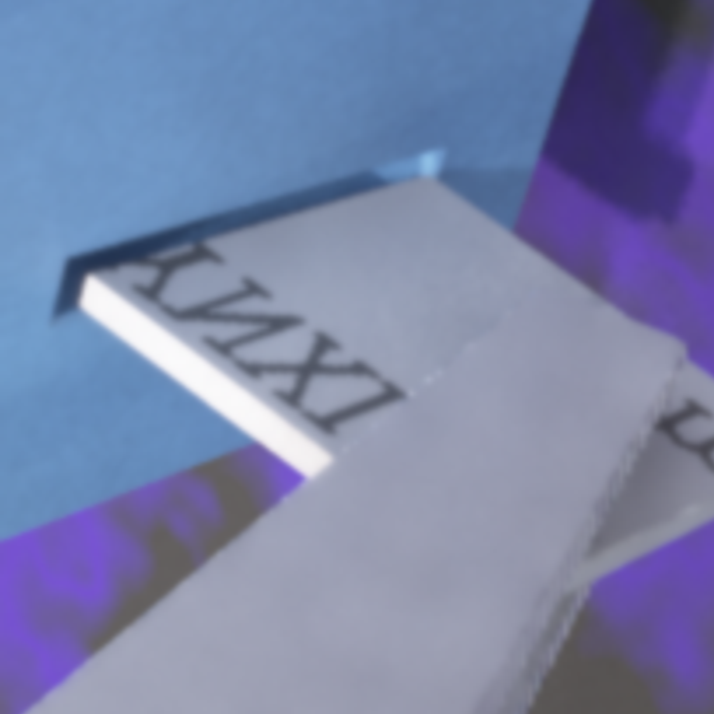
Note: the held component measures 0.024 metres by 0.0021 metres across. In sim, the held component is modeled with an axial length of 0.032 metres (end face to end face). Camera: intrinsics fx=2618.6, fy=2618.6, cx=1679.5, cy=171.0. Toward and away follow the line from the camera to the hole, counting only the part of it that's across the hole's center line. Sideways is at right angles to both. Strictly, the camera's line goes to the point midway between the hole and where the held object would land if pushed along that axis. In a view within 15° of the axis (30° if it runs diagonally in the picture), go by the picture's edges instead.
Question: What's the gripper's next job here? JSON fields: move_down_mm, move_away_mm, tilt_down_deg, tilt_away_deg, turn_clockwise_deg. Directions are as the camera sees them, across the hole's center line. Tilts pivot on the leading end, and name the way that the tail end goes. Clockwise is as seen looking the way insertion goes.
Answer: {"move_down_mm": 0.0, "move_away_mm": 0.0, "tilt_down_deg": 0, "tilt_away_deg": 0, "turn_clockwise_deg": 0}
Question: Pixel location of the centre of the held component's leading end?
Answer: (263, 233)
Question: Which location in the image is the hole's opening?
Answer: (261, 232)
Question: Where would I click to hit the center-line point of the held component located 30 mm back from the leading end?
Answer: (643, 512)
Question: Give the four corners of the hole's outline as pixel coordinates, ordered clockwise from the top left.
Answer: (70, 261), (440, 153), (423, 207), (54, 322)
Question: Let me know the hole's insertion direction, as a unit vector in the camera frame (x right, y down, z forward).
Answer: [-0.83, -0.53, 0.18]
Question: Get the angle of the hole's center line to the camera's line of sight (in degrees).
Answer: 57°
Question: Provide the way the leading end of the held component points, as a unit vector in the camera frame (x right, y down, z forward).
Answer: [-0.83, -0.53, 0.18]
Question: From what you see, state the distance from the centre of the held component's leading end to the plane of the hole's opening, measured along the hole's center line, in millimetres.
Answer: 0 mm
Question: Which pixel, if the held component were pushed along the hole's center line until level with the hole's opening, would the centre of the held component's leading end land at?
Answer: (261, 232)
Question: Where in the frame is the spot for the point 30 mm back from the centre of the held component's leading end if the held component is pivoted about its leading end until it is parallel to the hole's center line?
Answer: (644, 511)
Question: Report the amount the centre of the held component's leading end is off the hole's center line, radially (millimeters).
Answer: 0 mm
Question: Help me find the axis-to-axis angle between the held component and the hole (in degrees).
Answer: 0°
